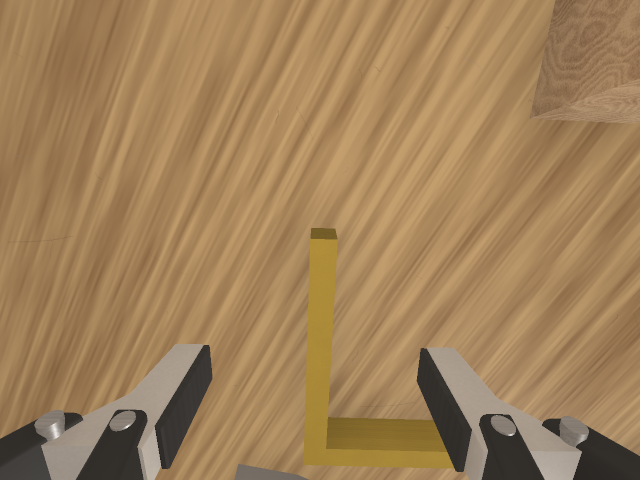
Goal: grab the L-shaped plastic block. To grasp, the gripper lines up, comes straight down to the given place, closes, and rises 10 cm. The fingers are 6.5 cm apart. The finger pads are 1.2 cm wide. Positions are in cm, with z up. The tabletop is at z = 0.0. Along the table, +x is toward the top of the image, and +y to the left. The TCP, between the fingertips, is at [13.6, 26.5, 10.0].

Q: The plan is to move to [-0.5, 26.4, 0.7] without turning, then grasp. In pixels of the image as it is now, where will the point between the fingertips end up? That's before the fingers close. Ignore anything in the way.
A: [318, 441]

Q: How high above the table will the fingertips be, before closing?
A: 0.7 cm

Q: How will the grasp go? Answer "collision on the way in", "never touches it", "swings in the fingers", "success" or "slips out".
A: collision on the way in
